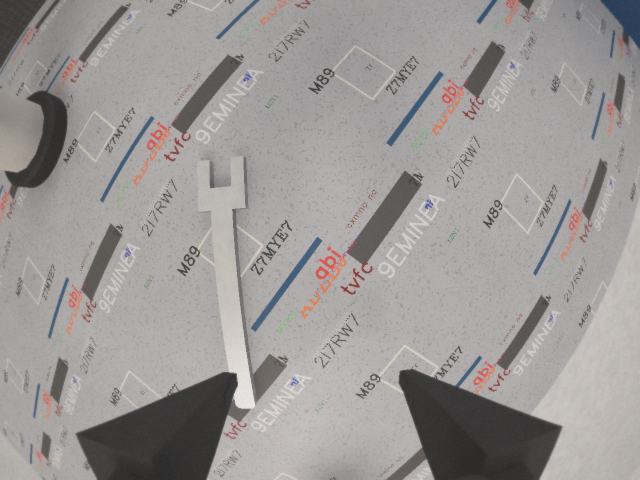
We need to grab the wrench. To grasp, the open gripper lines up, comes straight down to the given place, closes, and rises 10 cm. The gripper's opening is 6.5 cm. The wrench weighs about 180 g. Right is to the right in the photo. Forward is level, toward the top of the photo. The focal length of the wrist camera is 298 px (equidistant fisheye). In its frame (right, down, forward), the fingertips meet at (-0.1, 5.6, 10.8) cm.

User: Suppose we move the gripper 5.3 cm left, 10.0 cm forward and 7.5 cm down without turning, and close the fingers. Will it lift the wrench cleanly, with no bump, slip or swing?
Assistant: Yes

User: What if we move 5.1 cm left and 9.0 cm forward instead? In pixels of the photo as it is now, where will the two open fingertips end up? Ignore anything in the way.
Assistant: (120, 161) and (266, 146)

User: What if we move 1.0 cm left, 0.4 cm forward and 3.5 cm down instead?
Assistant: (234, 338) and (362, 338)
